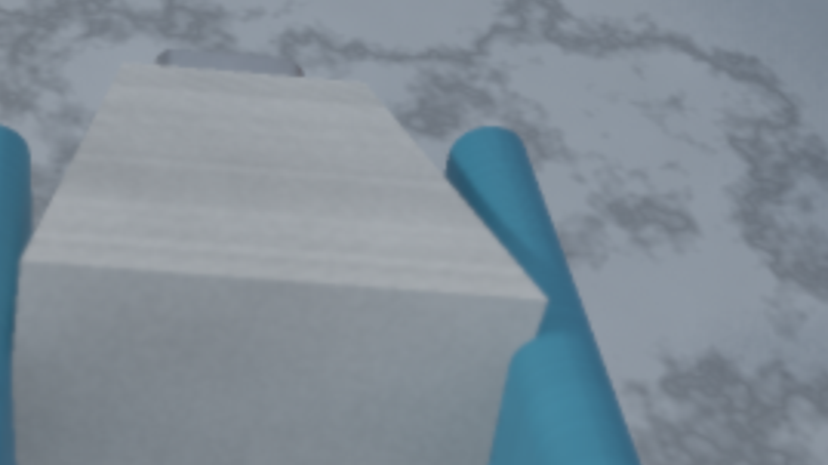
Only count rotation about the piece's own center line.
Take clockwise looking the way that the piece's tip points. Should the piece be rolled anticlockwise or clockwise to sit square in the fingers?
Anticlockwise
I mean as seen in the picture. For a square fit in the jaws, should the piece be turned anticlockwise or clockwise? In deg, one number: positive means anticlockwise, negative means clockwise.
5.4
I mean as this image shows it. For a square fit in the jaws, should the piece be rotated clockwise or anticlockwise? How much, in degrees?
Anticlockwise, 5.4°
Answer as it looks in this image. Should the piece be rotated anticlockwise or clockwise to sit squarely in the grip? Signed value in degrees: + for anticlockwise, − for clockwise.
5.4
